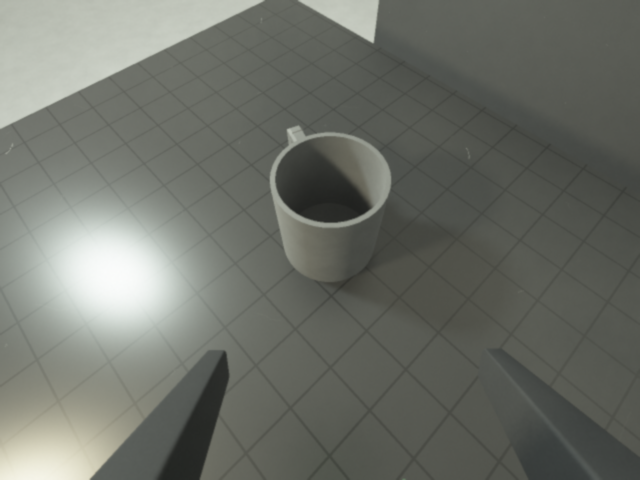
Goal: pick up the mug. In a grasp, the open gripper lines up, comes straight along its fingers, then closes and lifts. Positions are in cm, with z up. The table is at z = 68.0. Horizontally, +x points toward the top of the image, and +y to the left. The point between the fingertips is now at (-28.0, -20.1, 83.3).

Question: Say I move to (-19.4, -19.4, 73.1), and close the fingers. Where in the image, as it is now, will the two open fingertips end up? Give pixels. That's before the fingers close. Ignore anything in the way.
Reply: (268, 263) and (388, 262)

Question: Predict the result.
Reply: The fingers miss it, and close on air.

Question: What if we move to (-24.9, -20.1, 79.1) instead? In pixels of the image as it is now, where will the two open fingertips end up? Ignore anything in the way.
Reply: (257, 313) and (432, 312)

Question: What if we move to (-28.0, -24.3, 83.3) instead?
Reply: (347, 363) and (601, 361)
